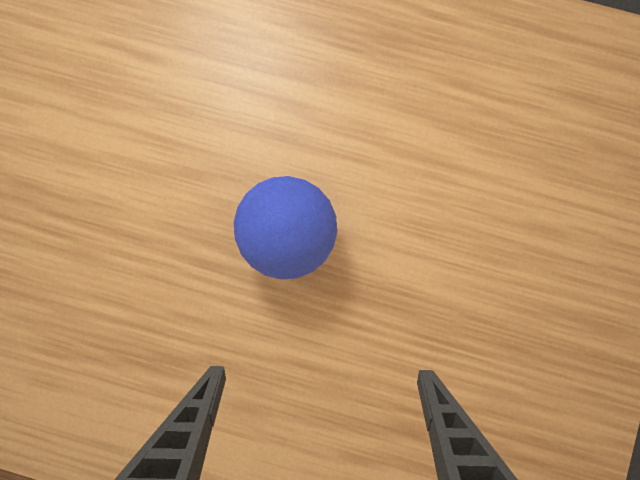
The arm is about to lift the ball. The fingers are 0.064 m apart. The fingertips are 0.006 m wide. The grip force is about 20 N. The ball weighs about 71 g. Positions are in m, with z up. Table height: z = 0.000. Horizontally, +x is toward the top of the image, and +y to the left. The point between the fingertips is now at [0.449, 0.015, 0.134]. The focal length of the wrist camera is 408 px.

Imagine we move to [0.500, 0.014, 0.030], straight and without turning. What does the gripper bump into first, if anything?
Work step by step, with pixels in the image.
Path of the gripper's tip: [321, 374] to [325, 238]
Height above the table: 0.134 m to 0.030 m
After 0.091 m, a finger hits the ball at [264, 254].
Answer: The ball

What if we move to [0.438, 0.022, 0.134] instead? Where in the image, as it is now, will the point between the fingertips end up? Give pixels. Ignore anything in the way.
[301, 408]

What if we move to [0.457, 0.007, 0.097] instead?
[342, 331]

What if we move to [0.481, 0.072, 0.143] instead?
[140, 277]

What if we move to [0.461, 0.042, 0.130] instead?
[242, 335]

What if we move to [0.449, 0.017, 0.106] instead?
[318, 355]

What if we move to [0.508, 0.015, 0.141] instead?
[320, 194]

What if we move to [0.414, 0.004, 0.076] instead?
[346, 417]

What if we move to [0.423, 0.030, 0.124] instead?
[280, 441]
